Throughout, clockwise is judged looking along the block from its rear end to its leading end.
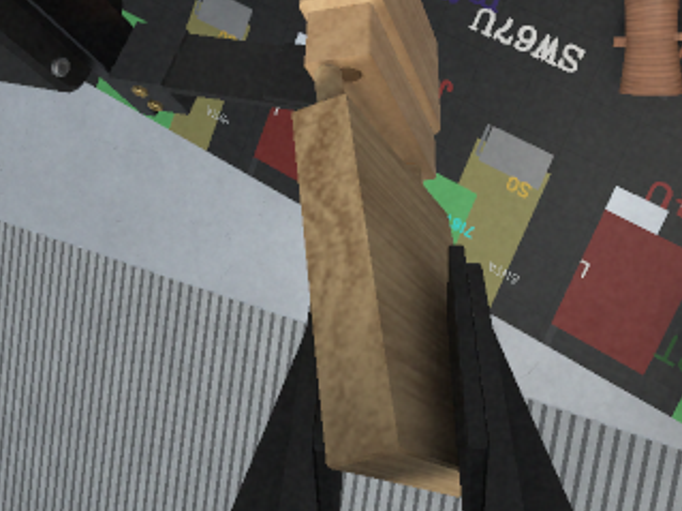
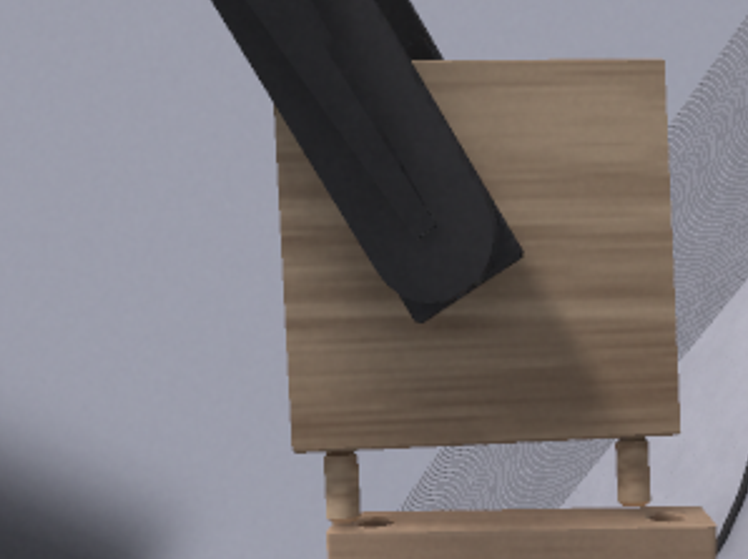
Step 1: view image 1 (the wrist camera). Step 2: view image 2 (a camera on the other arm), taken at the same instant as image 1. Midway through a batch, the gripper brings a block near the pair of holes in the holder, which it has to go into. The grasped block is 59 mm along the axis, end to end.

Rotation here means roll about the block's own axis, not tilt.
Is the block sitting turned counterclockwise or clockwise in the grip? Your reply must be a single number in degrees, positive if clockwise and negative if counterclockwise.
-21
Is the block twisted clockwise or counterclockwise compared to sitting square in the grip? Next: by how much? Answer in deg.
Counterclockwise, 21°
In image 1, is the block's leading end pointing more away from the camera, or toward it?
Away
